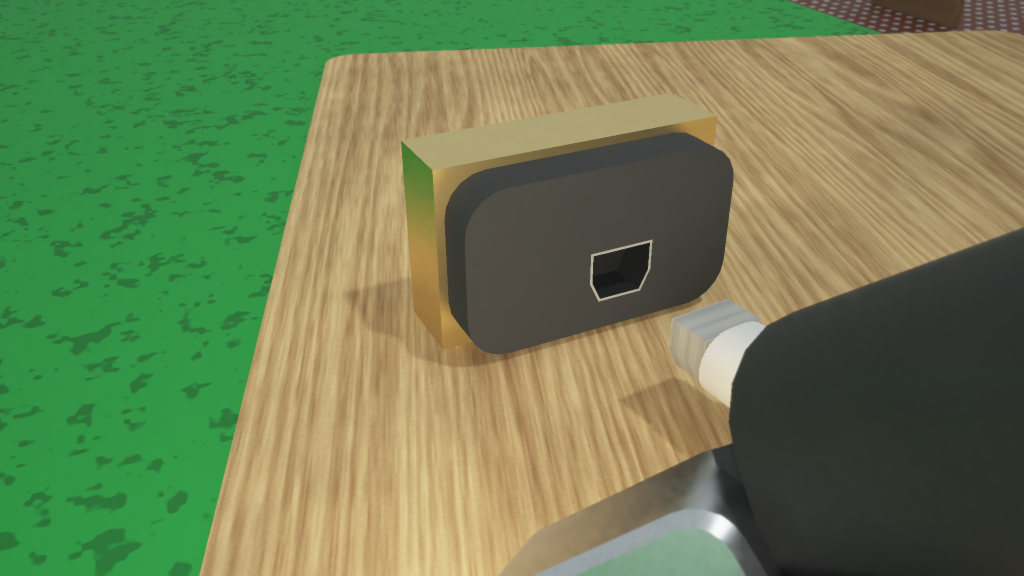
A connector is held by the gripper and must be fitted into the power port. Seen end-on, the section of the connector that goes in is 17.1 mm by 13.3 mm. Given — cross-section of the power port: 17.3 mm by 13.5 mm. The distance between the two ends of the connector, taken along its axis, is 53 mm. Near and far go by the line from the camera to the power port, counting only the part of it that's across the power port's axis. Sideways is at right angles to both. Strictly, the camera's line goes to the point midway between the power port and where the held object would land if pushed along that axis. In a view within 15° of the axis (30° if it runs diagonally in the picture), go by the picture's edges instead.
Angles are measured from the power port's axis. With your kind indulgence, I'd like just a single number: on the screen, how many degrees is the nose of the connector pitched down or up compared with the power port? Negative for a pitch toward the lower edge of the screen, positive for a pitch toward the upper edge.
-4°
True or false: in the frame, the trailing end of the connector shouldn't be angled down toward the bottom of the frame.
False
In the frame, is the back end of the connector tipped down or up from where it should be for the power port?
up
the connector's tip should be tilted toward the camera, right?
no
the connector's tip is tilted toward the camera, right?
yes
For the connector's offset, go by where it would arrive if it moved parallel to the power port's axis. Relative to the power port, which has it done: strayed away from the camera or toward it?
toward
